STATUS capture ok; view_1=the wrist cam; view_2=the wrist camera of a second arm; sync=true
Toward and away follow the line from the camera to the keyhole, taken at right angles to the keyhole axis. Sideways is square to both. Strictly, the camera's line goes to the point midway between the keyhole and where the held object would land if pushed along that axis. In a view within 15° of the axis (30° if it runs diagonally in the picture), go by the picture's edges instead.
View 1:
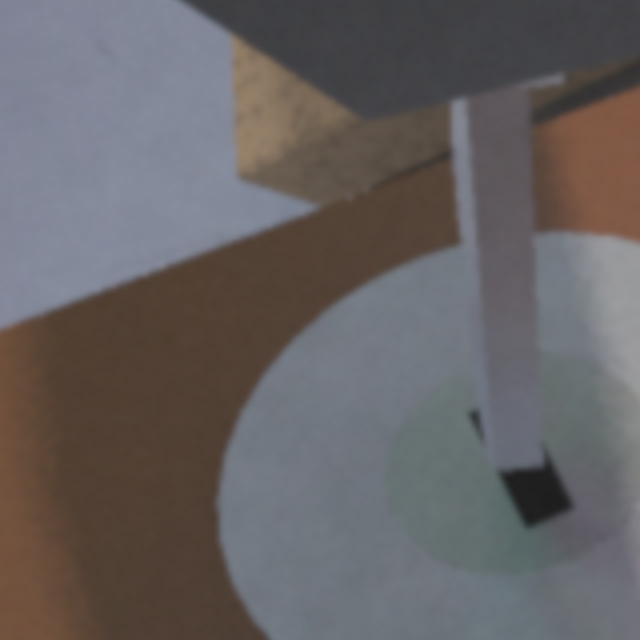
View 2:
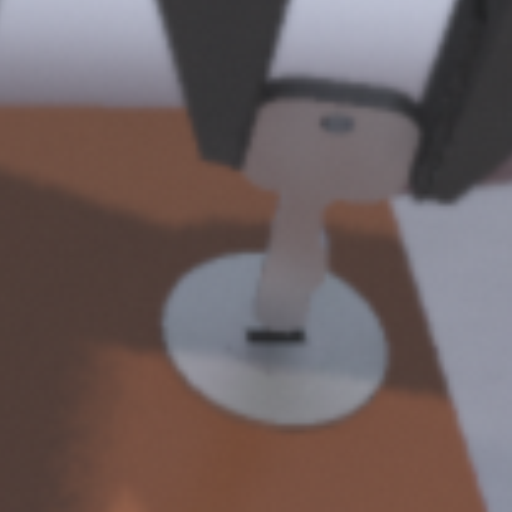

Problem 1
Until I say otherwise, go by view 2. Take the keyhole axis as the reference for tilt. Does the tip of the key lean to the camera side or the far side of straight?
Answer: It leans to the far side, by 13°.
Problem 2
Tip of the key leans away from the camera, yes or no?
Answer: Yes
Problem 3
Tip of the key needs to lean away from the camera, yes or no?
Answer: No
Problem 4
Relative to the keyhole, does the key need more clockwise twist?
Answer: No.
